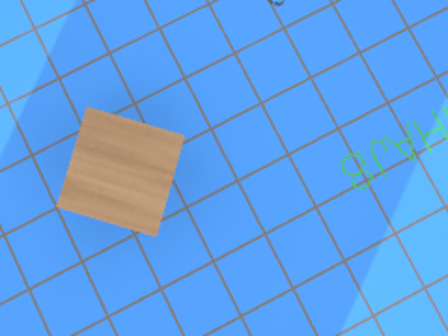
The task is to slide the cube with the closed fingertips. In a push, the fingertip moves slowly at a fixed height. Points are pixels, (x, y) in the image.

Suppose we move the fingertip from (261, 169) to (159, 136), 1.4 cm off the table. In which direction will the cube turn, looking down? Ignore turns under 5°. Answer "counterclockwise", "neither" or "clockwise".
counterclockwise
